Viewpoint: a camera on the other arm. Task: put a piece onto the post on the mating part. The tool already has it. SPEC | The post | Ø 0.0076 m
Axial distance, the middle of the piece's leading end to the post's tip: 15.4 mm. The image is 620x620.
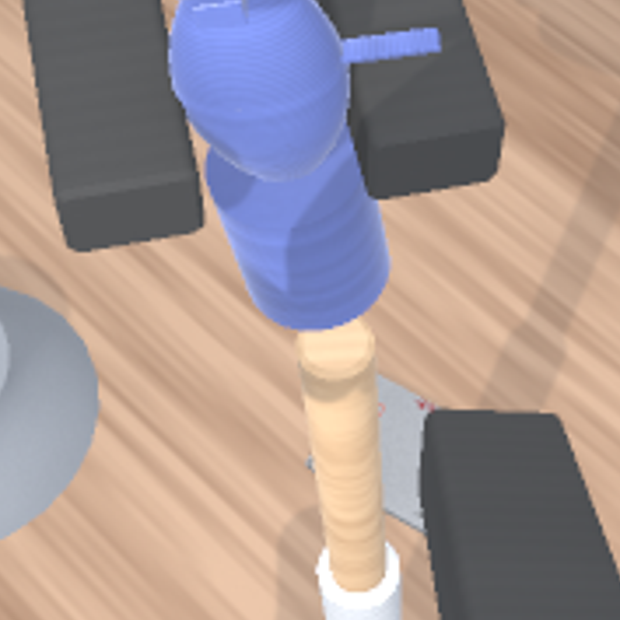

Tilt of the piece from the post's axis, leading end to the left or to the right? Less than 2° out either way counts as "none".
Right

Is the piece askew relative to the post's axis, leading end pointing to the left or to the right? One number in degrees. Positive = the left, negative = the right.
-5

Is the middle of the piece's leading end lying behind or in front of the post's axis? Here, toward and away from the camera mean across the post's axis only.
In front

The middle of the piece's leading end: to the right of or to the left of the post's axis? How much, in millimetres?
Left, 0.8 mm

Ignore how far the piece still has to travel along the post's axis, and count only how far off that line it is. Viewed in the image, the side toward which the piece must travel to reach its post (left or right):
Right
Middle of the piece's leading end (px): (318, 269)
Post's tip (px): (334, 341)
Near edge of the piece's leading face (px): (324, 331)
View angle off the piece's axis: 33°
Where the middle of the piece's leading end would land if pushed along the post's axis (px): (328, 356)
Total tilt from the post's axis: 5°
